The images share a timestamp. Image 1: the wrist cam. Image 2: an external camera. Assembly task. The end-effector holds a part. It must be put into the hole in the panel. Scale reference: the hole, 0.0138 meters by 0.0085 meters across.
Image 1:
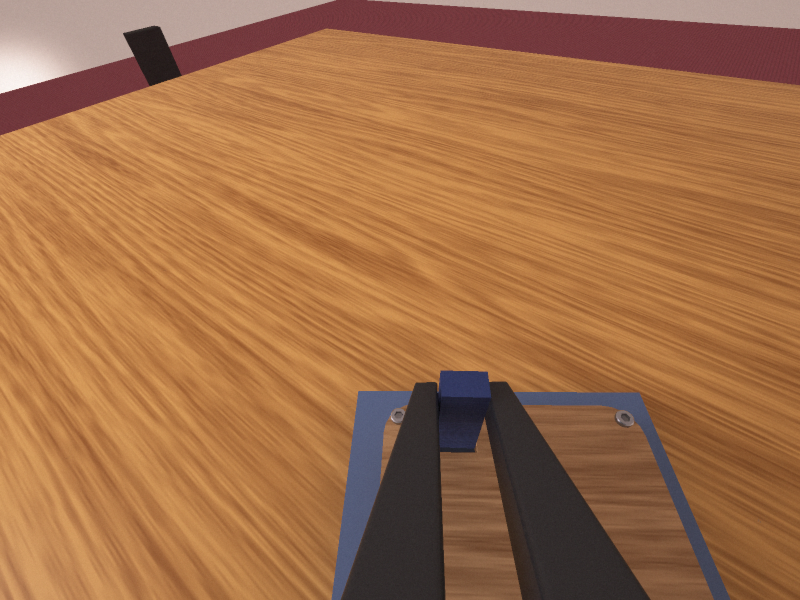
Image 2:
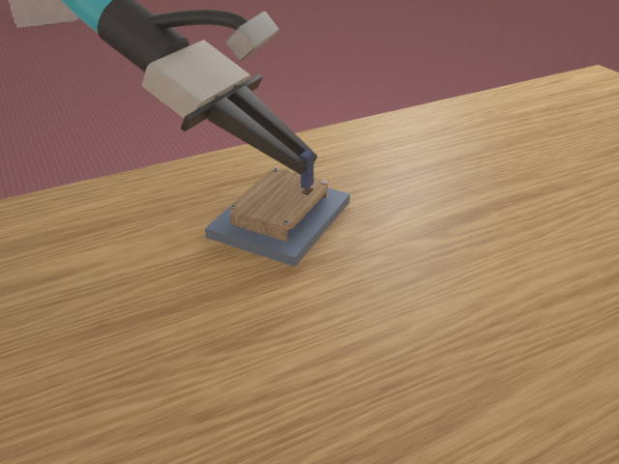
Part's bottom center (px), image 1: (454, 436)
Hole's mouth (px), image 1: (456, 440)
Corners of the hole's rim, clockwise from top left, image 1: (437, 428), (474, 429), (476, 452), (438, 451)
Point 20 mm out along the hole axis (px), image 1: (459, 416)
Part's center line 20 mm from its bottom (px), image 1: (459, 410)
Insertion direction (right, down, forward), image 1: [0.06, 0.68, 0.74]
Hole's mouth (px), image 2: (307, 190)
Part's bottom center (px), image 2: (307, 185)
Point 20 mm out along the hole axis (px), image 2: (307, 173)
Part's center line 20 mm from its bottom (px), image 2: (307, 168)
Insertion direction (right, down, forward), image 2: [-0.01, 0.82, 0.58]
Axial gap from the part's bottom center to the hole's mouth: 6 mm
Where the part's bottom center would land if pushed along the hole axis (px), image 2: (307, 190)
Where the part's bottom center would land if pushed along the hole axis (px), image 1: (453, 442)

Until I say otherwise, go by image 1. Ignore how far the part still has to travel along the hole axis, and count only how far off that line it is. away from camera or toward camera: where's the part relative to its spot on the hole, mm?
toward camera, 1 mm

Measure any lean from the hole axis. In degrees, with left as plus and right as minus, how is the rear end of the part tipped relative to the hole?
-2°

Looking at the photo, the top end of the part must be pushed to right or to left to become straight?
left

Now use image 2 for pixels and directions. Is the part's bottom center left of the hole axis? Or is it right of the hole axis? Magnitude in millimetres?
0 mm
